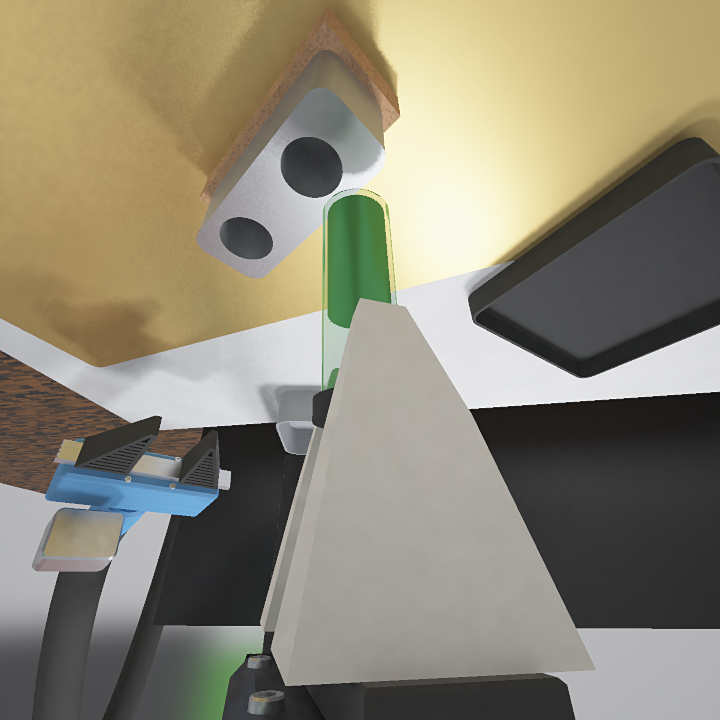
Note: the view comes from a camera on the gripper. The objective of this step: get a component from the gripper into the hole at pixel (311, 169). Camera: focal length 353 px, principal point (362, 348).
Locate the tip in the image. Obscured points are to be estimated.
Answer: (355, 213)

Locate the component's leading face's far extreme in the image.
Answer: (352, 233)

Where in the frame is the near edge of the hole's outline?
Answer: (312, 137)

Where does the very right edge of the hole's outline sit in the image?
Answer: (342, 173)

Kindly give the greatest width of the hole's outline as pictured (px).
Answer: 65 px

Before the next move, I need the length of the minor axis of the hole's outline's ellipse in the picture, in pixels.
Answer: 58 px

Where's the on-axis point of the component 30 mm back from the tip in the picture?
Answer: (358, 286)

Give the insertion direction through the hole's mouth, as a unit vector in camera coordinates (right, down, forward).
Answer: [-0.01, -0.83, 0.56]

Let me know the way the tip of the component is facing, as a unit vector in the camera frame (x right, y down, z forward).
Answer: [-0.04, -0.92, 0.39]

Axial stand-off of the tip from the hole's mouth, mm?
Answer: 24.9 mm

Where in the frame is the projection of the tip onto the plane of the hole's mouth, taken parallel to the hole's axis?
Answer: (356, 174)

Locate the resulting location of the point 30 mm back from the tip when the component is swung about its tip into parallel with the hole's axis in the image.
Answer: (355, 273)

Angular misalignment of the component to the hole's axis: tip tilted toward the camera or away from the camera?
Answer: toward

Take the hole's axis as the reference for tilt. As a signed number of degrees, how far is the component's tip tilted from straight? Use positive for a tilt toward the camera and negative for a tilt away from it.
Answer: +11.0°

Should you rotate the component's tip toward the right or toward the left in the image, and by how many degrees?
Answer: Toward the right, 3.4°

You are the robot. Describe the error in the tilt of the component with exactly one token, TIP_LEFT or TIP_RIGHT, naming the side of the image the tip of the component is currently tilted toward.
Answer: TIP_LEFT

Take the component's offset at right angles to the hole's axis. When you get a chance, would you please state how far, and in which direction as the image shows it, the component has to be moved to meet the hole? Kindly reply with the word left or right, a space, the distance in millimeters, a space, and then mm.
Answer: left 17.2 mm

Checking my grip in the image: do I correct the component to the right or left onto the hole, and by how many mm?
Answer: Left, 17.2 mm
